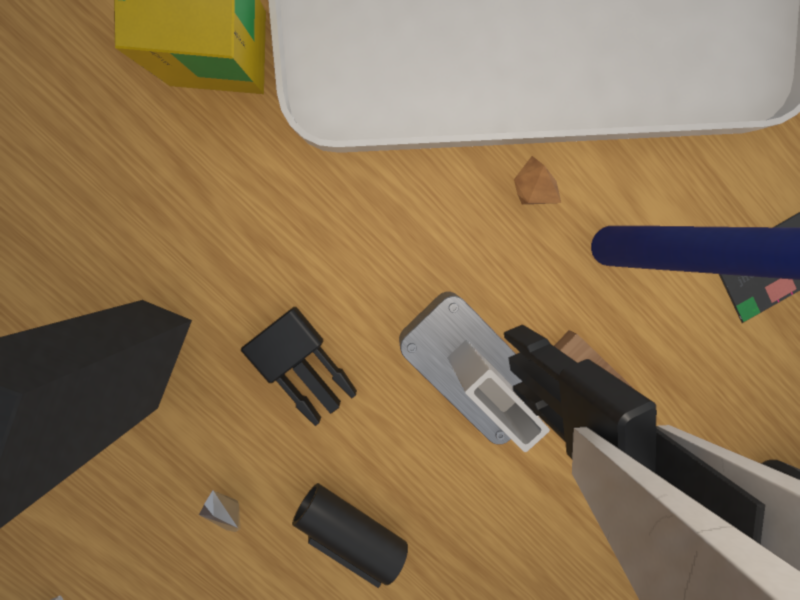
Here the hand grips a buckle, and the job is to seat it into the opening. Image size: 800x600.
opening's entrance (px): (507, 411)
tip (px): (518, 359)
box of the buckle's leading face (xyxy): [503, 323, 531, 392]
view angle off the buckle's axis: 45 degrees
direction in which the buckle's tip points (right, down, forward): [-0.32, -0.35, 0.88]
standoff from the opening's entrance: 0.0047 m
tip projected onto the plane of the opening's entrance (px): (513, 355)
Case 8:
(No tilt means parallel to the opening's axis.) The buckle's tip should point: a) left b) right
b
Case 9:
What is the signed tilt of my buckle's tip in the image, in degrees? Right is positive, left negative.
-17°
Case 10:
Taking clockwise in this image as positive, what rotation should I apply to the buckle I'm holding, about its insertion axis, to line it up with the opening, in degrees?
-27°
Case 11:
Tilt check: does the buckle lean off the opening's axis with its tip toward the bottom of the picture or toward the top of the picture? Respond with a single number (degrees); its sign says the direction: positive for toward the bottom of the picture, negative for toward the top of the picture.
-12
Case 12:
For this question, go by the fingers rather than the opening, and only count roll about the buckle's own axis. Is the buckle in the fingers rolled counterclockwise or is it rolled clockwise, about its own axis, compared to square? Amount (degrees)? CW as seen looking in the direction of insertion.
counterclockwise, 14 degrees
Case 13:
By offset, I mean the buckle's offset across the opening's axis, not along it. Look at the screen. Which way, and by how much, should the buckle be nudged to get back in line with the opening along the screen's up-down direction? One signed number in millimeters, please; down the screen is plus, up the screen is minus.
+19.9 mm
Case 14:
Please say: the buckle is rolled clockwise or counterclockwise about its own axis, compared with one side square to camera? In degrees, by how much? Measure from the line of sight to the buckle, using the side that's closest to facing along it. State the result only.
clockwise, 33 degrees
